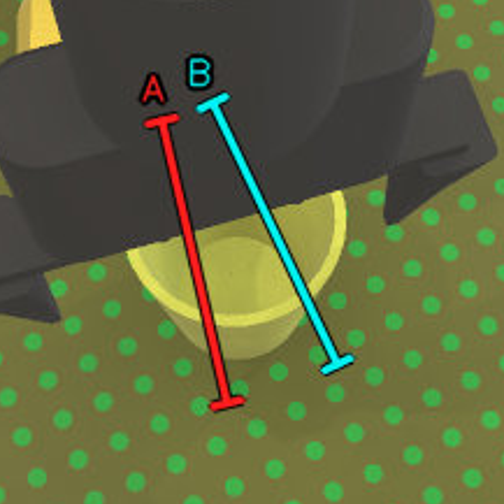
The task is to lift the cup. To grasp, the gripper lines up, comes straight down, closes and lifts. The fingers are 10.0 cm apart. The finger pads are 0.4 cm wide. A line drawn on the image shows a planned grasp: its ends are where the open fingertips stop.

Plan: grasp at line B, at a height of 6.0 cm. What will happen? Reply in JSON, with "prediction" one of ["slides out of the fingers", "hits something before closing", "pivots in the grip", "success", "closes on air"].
{"prediction": "success"}
